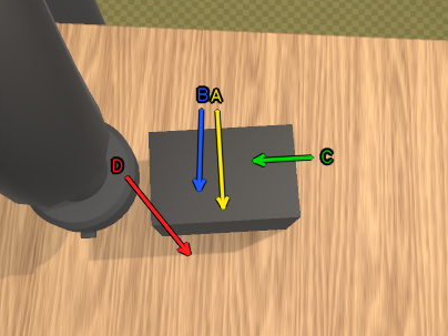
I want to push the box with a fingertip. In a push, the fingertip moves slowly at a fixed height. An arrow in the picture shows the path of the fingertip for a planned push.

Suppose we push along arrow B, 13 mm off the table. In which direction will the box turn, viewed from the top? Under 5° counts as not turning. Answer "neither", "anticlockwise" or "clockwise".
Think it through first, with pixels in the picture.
The push goes from [201, 110] to [199, 189].
In the picture, it goes mostly down.
The center of mass is at [222, 184]. Projected to the push's height, it's at [222, 191].
The push's line passes left of the center of mass.
Pushing down, left of the center of mass, turns it counterclockwise.
Answer: anticlockwise
